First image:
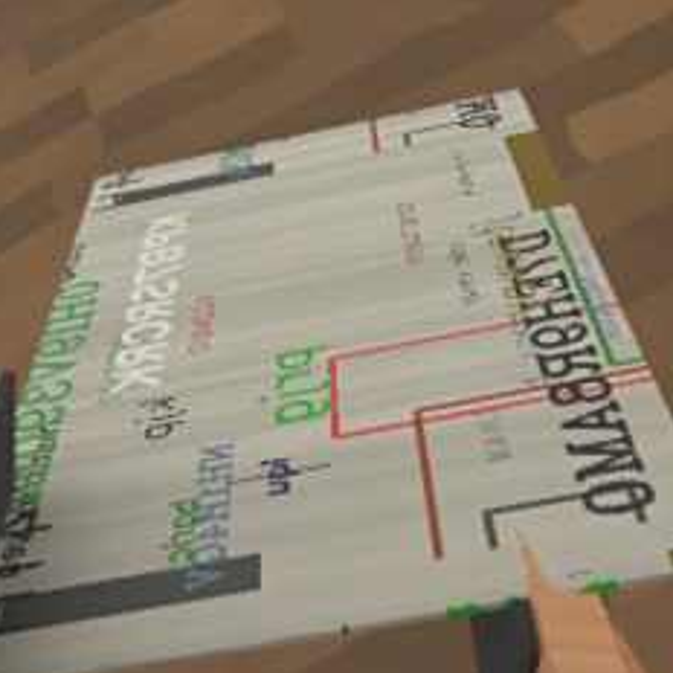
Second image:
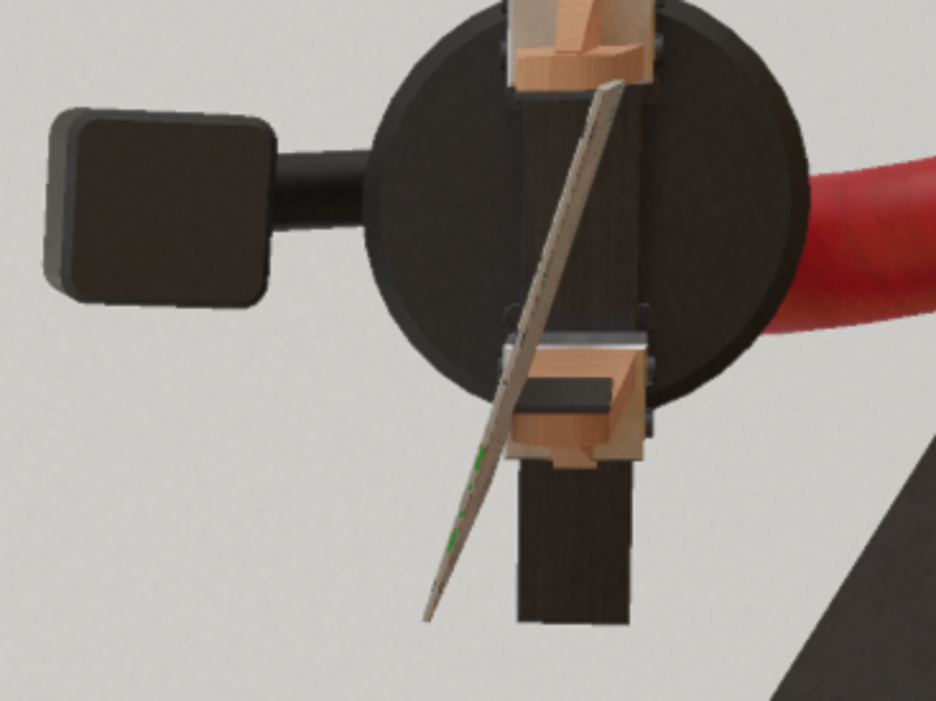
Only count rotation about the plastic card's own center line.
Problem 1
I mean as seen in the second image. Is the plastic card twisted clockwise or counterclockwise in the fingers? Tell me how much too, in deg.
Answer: 17° clockwise
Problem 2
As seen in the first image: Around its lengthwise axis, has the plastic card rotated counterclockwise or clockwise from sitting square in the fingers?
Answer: Counterclockwise
